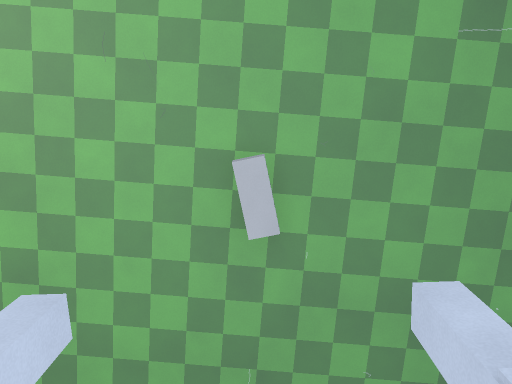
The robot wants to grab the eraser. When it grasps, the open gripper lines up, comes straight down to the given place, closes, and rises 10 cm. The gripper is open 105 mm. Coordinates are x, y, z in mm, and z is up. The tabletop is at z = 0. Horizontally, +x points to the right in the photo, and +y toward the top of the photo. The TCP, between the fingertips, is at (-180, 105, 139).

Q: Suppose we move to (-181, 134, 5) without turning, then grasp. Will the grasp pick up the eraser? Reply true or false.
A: true

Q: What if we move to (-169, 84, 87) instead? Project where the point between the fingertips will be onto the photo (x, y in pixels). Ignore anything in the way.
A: (271, 298)

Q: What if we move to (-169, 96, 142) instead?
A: (273, 341)

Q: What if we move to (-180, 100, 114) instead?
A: (242, 290)

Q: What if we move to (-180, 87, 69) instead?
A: (247, 274)
